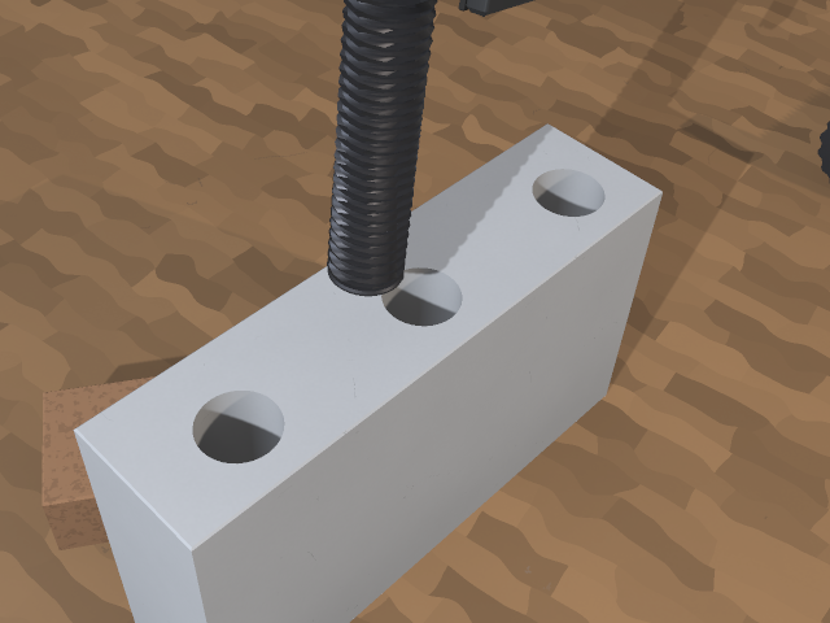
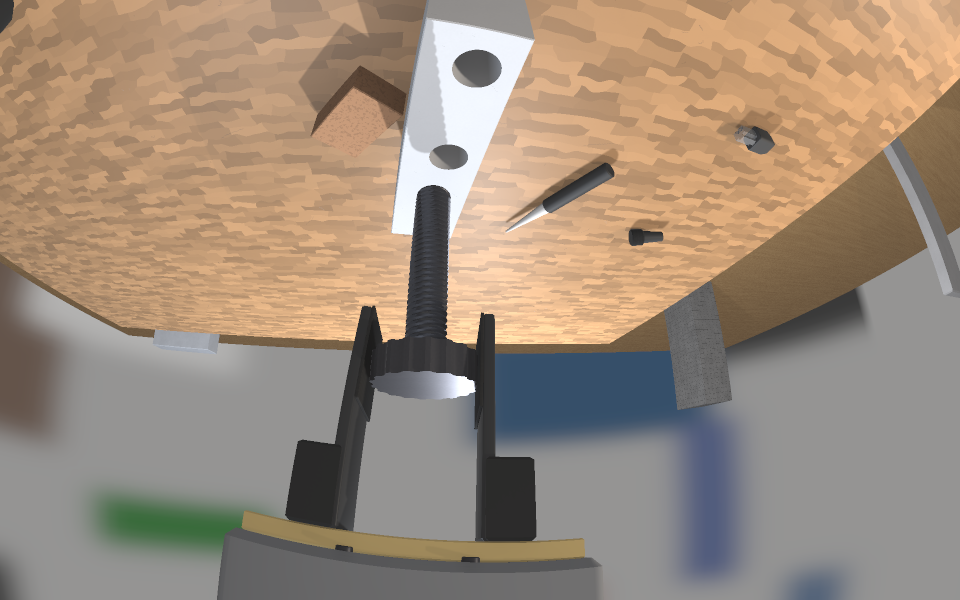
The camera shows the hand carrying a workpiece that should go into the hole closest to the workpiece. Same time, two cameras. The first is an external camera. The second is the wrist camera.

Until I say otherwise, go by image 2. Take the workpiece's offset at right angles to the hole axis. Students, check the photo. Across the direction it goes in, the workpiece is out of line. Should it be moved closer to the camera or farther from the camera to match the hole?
Closer
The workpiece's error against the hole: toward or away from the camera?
Away
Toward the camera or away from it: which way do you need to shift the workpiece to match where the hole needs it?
Toward
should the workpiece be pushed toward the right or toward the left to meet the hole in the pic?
toward the right
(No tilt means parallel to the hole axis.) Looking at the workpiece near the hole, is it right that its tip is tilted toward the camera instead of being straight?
No
